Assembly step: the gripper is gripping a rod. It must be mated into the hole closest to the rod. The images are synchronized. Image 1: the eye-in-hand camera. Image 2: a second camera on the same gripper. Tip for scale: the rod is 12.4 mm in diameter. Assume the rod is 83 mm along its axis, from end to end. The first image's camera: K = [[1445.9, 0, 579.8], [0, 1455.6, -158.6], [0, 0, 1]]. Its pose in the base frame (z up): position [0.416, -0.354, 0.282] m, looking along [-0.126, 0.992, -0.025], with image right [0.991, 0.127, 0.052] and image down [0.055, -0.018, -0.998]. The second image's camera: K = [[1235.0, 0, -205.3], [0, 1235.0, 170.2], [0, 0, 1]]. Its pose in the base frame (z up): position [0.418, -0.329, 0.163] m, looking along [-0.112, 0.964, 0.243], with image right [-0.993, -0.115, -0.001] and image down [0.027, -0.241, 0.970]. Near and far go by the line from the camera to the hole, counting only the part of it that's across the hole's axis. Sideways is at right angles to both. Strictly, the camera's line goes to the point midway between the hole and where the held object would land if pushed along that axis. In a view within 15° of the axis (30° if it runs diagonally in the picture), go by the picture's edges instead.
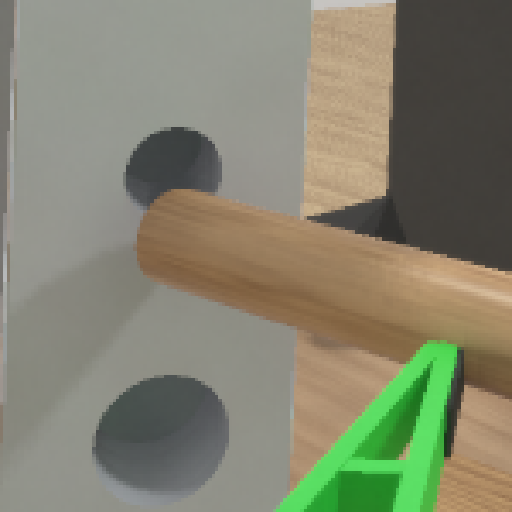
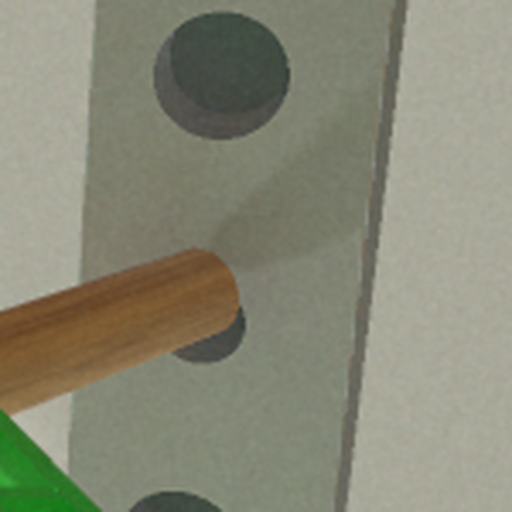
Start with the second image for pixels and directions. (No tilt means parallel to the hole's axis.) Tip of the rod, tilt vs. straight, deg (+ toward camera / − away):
8°
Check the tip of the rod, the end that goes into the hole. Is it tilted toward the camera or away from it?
Toward the camera
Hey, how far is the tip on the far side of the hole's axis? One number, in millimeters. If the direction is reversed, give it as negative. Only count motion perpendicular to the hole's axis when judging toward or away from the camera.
-7
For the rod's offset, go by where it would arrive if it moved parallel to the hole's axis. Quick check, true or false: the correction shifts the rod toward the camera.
False
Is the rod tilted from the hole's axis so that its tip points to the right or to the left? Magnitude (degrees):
30° right
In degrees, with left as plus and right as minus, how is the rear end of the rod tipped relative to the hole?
+30°
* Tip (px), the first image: (174, 235)
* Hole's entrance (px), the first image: (174, 174)
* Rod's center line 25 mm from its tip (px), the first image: (303, 274)
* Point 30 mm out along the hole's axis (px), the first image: (203, 240)
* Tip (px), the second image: (200, 291)
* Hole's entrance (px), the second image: (199, 322)
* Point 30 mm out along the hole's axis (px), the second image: (176, 402)
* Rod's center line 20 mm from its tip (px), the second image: (107, 325)
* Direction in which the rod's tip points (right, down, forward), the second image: [0.81, -0.17, 0.56]
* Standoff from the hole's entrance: 6 mm
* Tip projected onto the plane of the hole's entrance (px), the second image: (204, 279)
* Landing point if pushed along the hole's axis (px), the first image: (170, 223)
